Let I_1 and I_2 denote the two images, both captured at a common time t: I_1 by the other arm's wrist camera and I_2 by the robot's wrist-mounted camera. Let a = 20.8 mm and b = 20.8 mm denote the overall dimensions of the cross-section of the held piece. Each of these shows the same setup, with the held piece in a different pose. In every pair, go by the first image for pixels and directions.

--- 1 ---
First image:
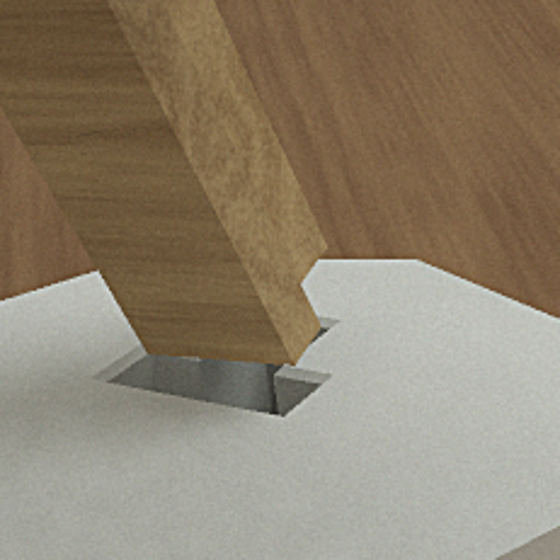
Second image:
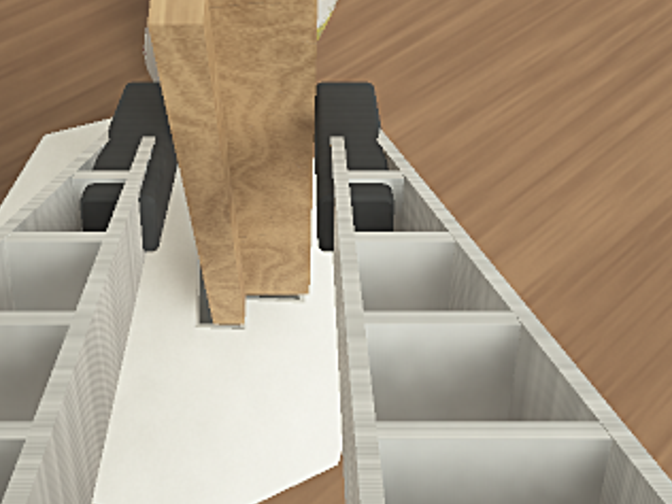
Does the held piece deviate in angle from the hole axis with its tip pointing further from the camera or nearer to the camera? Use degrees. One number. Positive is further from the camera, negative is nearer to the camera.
11

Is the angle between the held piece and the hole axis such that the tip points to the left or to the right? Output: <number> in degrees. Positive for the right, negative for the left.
17
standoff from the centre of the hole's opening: 6.9 mm

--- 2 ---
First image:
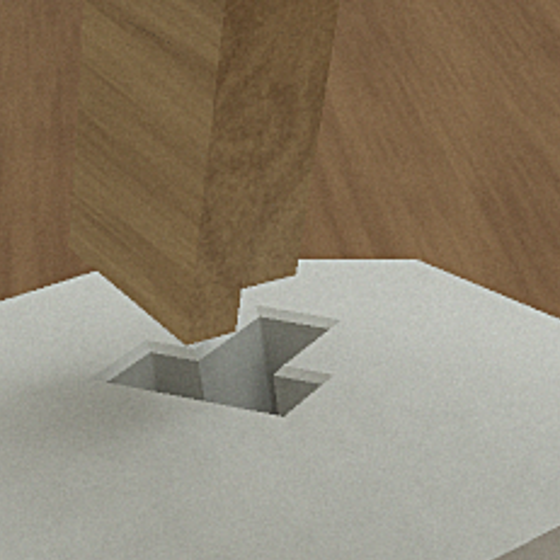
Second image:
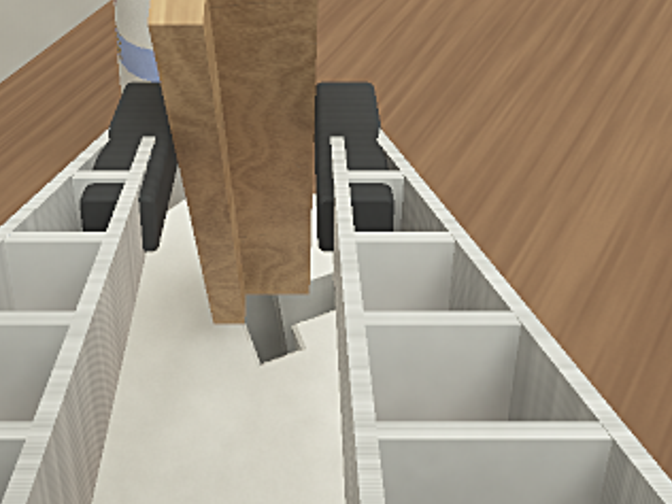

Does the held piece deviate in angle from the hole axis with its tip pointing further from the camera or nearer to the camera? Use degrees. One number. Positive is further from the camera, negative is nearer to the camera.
10

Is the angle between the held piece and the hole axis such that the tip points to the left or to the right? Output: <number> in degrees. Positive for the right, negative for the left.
-13
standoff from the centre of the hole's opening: 12.0 mm
